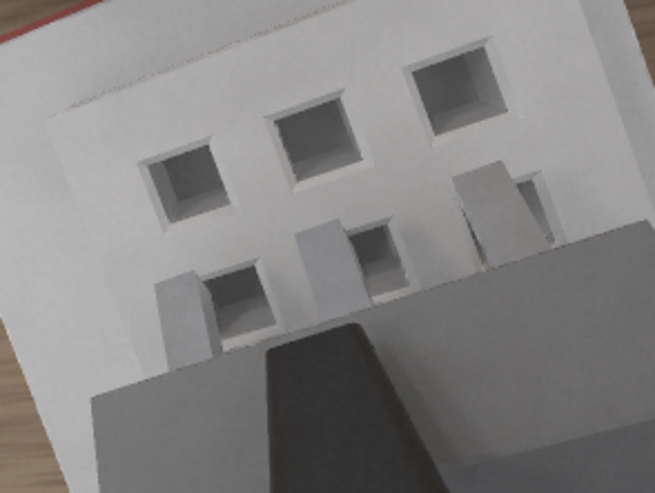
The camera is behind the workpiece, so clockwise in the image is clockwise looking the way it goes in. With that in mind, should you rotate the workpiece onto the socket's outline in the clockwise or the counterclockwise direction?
Rotate it in the clockwise direction.
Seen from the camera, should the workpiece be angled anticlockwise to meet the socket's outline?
No
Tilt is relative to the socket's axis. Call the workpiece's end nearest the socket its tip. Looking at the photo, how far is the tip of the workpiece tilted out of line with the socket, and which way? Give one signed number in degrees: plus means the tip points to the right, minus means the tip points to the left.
-13°
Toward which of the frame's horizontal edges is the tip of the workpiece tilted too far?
Toward the top edge
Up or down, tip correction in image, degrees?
Down 34°
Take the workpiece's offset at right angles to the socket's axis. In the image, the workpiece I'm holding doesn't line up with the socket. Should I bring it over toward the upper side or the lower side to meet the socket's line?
upper
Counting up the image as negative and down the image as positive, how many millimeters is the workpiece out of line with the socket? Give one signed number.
+5.1 mm
